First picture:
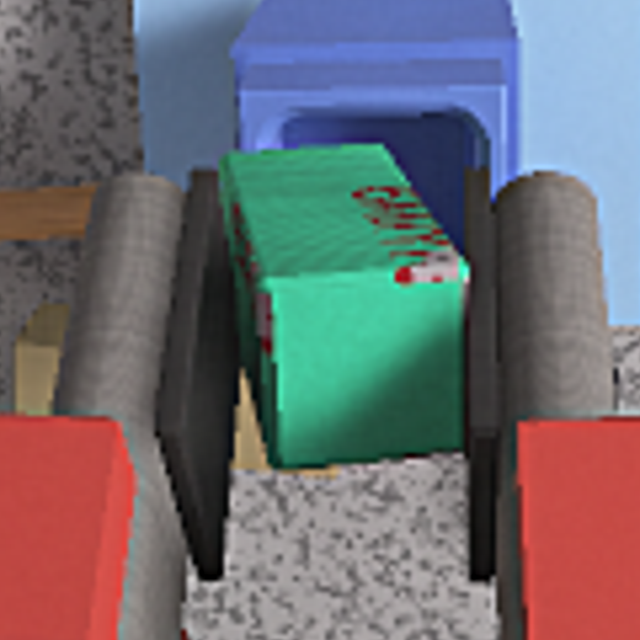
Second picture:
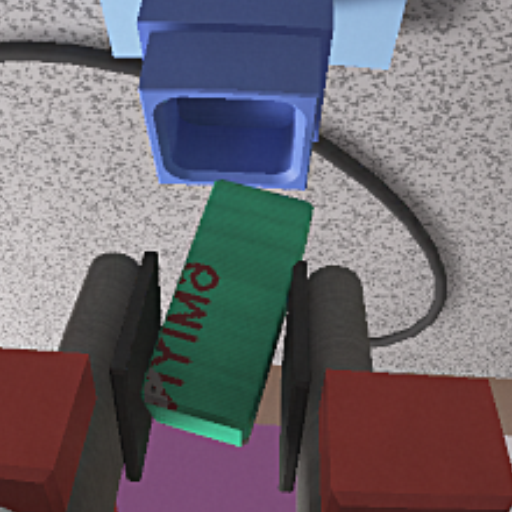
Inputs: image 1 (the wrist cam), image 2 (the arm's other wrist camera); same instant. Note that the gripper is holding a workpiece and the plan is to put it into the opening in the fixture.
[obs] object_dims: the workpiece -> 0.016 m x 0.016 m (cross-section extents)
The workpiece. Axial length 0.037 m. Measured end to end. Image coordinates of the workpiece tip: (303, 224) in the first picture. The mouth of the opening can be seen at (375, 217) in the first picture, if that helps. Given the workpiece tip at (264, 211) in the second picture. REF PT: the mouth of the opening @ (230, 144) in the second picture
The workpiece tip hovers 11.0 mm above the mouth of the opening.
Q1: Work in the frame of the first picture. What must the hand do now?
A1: Tilt the workpiece's tail end 12.3 deg left and 3.5 deg farther from the camera, pivoting on its tip. Shift the workpiece 7 mm right. Then slide it straight in.

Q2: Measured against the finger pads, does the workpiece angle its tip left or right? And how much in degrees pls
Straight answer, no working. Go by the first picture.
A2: 12.7 deg left
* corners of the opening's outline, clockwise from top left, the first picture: (266, 120), (476, 115), (480, 311), (278, 314)
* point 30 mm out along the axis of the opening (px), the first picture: (360, 330)
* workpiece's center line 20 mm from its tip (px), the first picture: (335, 296)
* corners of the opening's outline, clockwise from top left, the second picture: (159, 102), (298, 107), (291, 182), (172, 176)
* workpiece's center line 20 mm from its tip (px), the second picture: (228, 321)
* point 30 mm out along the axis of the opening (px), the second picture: (214, 309)
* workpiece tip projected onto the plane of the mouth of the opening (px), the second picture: (267, 157)
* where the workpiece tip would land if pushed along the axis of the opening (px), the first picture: (312, 189)
